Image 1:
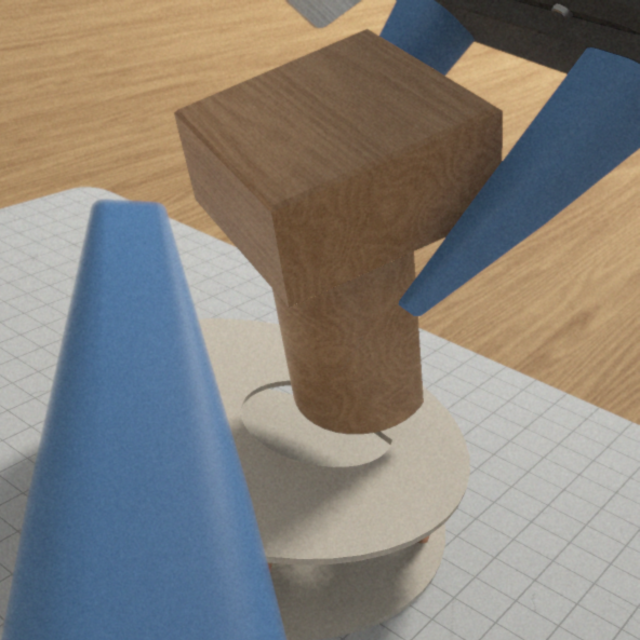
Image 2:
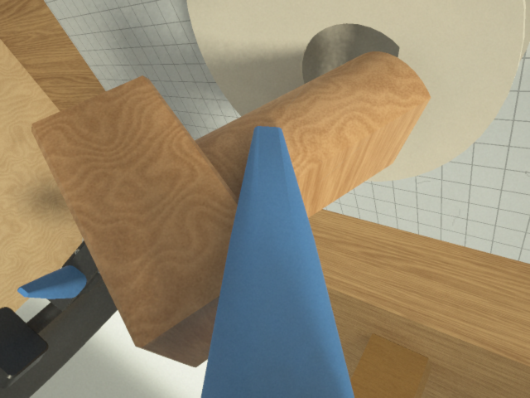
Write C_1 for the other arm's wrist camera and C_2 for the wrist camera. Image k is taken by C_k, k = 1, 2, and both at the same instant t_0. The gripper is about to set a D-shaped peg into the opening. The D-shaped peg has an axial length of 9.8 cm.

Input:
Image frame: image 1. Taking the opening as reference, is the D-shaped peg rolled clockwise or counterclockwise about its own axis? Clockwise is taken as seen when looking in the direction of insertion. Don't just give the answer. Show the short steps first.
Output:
Across its tip, its midline runs from (313, 406) to (405, 363)
Matched to the opening, that would run from (320, 413) to (398, 357)
So it's rolled about 13° clockwise
Answer: clockwise
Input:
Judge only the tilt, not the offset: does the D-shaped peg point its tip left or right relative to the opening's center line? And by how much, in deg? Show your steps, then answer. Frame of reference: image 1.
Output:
Tip at (359, 384)
50 mm back along its center line: (343, 260)
If it were straight, that would be at (396, 238)
The difference has a component of 46.0 px left
At about 3.62 px/mm, that's 46.0 / 3.62 = 12.7 mm
Its rear end leans asin(12.7 / 50) = 15° that way, so its tip points right
Answer: right, 15°
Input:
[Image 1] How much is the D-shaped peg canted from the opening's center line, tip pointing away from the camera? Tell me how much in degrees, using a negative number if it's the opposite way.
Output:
17
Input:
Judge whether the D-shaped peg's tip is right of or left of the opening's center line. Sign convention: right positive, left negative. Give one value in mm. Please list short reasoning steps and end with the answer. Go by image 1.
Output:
Tip at (359, 384), opening at (316, 420)
Gap along the axis ≈ 9.2 mm
Pushed straight in, it lands at (353, 408)
Its miss has a component of 33.8 px right
Scale that way ≈ 3.24 px/mm
Offset = 33.8 / 3.24 = 10.4 mm
Answer: 10.4
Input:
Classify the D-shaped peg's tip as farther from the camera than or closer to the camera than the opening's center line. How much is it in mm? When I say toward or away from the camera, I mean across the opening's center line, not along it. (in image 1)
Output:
farther, 12.0 mm
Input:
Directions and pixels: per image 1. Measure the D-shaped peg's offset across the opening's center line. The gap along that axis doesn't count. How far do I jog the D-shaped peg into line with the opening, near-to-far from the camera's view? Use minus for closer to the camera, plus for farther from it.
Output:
-12.0 mm
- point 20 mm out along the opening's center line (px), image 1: (328, 366)
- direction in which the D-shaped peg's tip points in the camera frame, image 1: [0.26, 0.69, 0.67]
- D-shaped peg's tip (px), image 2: (384, 112)
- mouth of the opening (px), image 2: (353, 86)
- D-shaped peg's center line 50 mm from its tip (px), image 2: (267, 181)
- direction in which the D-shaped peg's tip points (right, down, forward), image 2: [0.82, -0.50, 0.28]
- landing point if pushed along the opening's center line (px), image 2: (394, 97)
